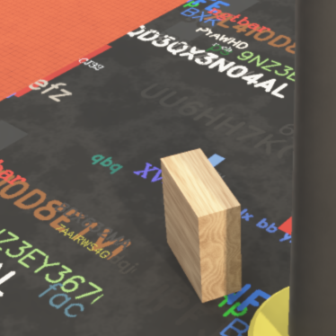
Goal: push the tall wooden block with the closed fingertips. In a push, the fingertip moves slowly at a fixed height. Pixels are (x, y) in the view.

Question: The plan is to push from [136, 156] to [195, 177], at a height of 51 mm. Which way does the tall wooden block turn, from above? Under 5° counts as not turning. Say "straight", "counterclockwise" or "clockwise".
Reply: clockwise
